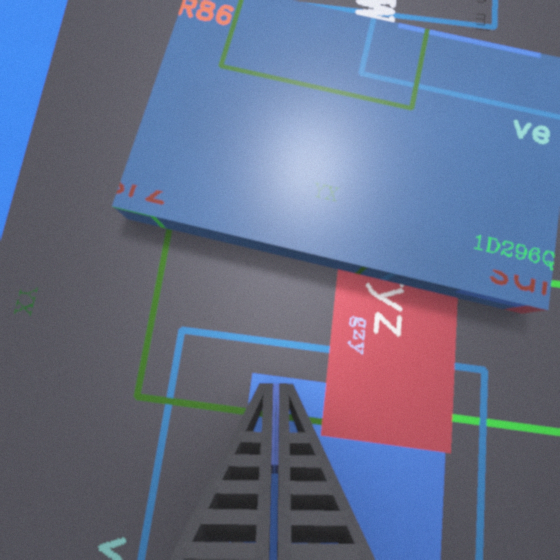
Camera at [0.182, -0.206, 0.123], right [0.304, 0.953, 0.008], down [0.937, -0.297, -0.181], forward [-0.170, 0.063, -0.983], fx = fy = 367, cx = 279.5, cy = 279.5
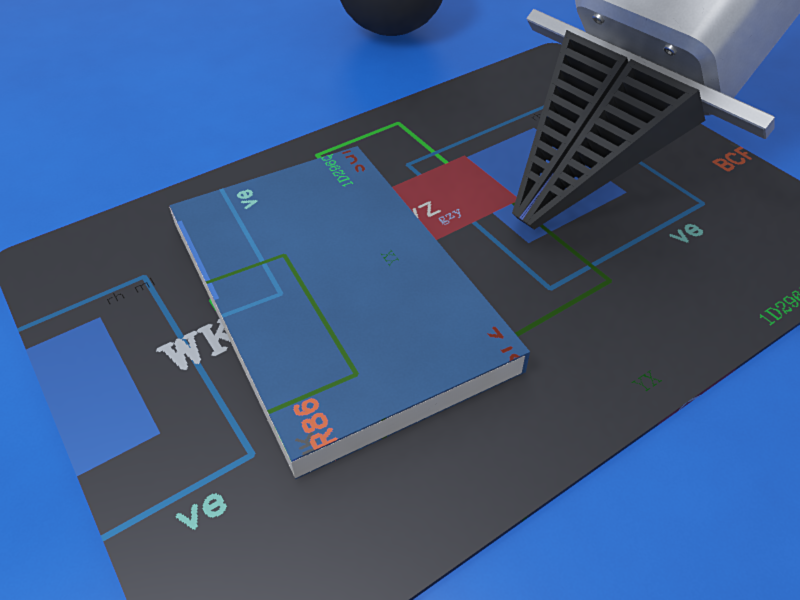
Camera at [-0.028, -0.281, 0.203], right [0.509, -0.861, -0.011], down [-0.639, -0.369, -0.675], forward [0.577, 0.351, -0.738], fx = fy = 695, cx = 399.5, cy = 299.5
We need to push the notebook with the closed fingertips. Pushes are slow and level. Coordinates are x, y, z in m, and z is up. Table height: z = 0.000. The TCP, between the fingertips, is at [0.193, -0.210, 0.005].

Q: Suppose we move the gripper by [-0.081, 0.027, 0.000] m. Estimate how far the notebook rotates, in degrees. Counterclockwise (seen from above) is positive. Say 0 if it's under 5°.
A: -22

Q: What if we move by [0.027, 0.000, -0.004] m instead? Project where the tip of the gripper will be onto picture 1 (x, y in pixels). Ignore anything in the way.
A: [302, 474]

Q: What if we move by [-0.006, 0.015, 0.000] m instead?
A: [315, 356]

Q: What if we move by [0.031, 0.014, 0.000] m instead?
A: [350, 475]
